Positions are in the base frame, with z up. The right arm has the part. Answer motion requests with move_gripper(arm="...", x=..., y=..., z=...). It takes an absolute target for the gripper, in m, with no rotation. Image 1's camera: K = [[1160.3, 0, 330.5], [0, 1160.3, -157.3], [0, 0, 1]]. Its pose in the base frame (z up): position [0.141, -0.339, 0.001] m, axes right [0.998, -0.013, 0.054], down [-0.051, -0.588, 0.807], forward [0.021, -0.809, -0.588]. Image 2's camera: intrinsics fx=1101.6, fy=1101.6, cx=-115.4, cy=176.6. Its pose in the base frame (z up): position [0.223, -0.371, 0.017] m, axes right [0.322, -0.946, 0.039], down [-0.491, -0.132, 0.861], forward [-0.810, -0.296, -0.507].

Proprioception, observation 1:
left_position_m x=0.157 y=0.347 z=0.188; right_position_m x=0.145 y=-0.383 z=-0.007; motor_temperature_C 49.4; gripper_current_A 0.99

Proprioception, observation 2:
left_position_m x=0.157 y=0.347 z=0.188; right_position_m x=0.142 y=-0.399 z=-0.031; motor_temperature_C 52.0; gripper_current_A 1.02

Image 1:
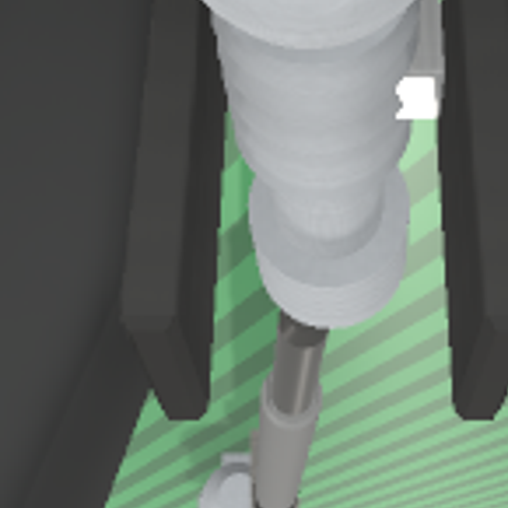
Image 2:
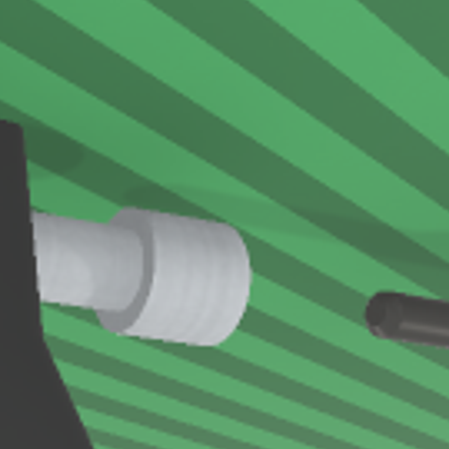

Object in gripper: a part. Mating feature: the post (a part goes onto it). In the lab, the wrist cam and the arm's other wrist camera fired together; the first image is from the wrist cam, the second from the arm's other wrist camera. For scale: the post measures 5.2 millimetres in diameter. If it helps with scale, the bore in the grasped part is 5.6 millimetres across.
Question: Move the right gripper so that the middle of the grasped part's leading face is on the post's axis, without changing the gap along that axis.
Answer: move_gripper(arm="right", x=0.141, y=-0.399, z=-0.031)
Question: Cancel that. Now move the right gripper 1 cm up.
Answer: move_gripper(arm="right", x=0.142, y=-0.399, z=-0.021)
